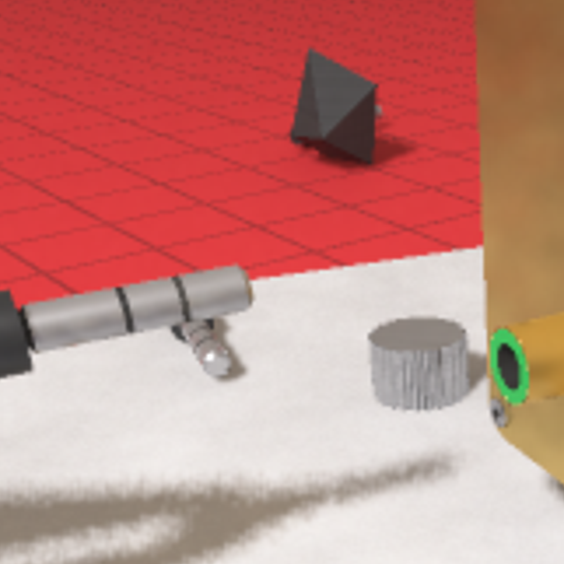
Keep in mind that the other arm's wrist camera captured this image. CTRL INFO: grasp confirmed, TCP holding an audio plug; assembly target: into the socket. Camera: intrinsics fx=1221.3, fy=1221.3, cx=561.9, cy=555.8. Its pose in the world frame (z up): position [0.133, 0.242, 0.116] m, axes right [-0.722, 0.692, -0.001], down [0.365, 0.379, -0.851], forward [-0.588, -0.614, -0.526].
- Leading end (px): (248, 286)
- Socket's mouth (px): (508, 366)
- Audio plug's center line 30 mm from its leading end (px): (21, 330)
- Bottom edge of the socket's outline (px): (514, 390)
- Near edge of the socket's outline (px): (520, 365)
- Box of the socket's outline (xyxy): [497, 343, 521, 390]
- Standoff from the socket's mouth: 29.3 mm
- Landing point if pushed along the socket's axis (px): (436, 251)
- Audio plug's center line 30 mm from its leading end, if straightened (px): (22, 328)
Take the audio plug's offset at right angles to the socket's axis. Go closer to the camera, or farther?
Closer.
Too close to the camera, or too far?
Too far.
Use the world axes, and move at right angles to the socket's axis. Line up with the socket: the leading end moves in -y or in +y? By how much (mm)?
+y, 20.7 mm
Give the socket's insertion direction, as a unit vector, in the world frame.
[-0.98, 0.20, 0.00]
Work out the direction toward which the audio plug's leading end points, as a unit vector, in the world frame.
[-0.96, 0.27, 0.03]
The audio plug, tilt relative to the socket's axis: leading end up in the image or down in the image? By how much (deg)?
0°
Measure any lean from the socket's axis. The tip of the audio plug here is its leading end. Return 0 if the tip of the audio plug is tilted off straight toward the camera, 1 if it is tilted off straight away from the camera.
0
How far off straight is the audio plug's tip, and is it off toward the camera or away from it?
4°, toward the camera
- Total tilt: 4°
